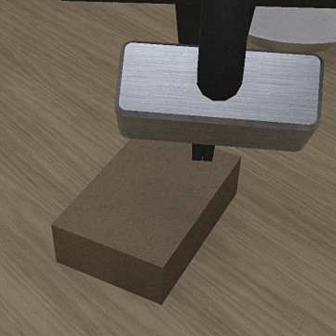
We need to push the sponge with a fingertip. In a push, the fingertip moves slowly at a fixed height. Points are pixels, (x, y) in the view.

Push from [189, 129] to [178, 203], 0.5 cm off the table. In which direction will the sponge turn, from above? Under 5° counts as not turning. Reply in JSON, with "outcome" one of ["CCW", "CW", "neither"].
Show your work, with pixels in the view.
In the view, it goes mostly down.
The center of mass is at [151, 207]. Projected to the push's height, it's at [150, 219].
The push's line passes right of the center of mass.
Pushing down, right of the center of mass, turns it clockwise.
Answer: {"outcome": "CW"}
